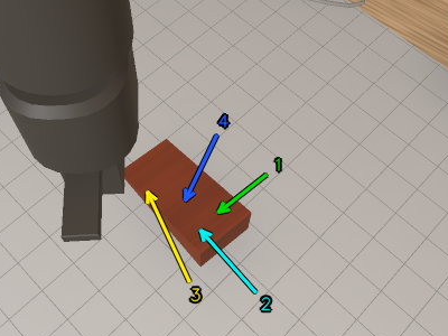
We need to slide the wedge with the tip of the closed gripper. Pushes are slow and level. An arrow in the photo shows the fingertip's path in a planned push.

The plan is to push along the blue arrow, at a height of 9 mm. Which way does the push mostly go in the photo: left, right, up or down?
down

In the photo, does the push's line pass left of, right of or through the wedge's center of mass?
Left of it

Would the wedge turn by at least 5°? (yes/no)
yes
